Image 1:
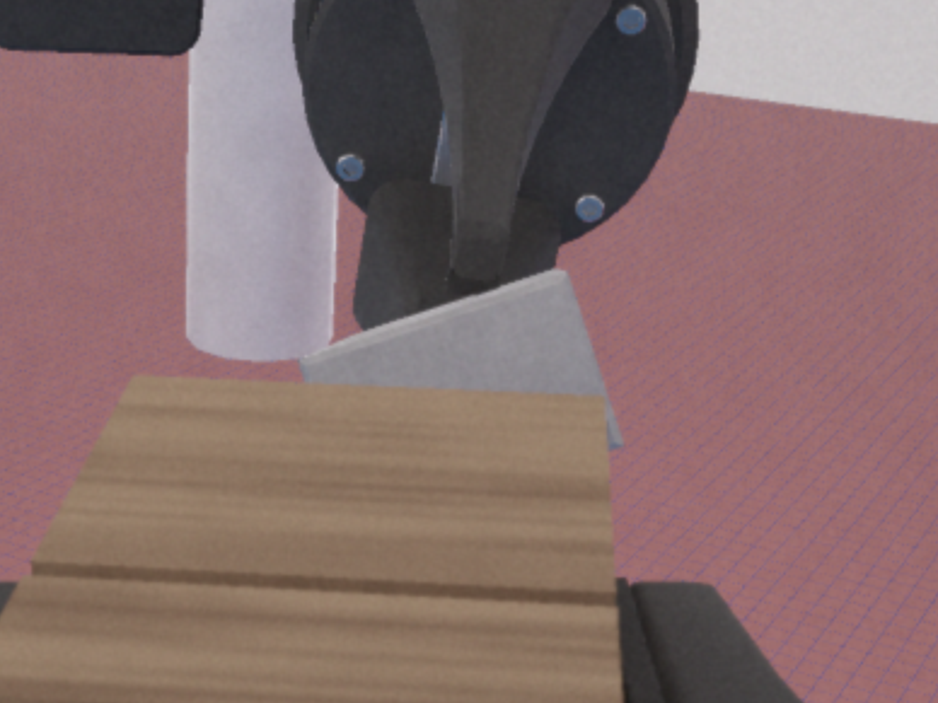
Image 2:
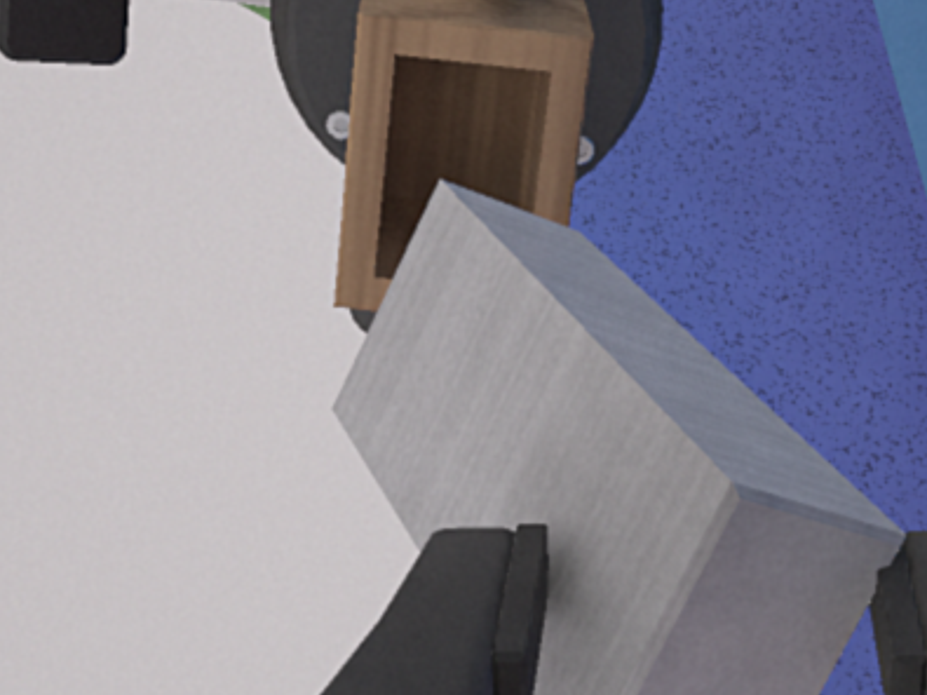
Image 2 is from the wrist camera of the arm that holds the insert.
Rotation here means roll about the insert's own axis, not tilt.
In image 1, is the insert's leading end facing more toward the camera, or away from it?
toward
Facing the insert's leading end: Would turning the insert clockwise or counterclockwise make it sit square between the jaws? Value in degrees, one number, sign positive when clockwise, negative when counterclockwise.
30
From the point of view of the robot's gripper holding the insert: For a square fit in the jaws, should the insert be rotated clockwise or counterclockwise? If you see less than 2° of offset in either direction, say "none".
counterclockwise
